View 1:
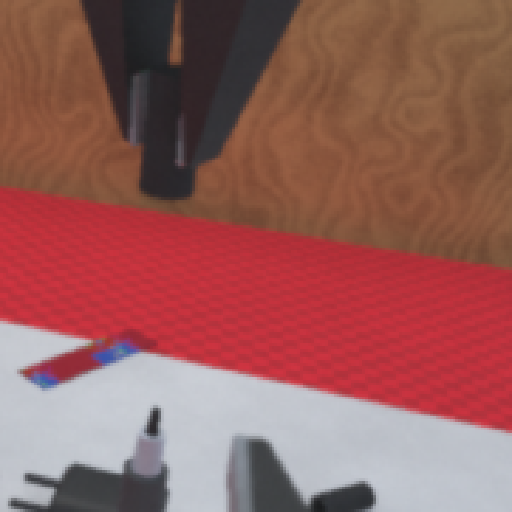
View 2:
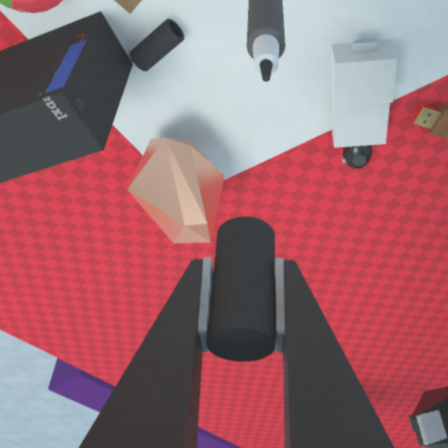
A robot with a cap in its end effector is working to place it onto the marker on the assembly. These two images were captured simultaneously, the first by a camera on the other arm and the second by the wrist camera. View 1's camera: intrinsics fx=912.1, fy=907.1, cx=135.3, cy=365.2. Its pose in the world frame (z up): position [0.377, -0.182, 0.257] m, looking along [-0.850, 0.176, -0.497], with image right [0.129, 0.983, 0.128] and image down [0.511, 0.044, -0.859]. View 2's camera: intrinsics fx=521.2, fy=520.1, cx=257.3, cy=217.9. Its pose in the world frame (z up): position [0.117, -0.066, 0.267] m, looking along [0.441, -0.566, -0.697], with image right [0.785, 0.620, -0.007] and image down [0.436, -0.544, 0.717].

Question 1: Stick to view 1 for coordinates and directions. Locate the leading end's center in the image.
x=166, y=190
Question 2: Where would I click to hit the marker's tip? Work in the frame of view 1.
x=156, y=408
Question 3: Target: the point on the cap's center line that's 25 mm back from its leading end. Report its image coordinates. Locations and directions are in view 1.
x=178, y=86
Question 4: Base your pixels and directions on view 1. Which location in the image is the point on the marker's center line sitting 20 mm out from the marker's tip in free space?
x=166, y=346
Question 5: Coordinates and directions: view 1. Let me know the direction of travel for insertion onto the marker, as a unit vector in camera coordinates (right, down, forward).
[-0.13, 0.86, 0.50]
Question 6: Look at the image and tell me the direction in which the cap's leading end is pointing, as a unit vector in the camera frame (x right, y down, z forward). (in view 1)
[-0.09, 0.85, 0.51]
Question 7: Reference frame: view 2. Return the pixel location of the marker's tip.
x=266, y=78
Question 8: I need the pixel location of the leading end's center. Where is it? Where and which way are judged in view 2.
x=246, y=234
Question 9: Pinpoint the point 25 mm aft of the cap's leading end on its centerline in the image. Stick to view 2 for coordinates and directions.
x=241, y=330
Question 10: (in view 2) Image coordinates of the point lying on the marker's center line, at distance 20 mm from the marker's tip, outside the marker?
x=266, y=115
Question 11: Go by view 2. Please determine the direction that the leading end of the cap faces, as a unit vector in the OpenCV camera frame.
[0.02, -0.74, 0.67]
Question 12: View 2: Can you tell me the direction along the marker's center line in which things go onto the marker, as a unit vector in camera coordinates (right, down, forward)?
[0.01, -0.72, 0.70]
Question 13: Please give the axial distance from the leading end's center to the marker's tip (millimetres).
62.2 mm
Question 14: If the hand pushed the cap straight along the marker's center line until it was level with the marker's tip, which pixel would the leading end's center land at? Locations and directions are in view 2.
x=250, y=89
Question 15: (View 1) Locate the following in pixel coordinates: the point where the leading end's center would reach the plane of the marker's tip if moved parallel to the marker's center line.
x=133, y=405
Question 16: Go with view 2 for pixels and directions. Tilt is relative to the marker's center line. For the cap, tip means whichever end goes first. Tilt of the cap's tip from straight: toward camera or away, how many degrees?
Toward, 2°
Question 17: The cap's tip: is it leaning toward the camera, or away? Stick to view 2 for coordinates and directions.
toward
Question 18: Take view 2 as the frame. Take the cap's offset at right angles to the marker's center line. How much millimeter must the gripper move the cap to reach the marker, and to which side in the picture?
4.9 mm to the right
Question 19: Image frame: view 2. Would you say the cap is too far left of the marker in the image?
Yes
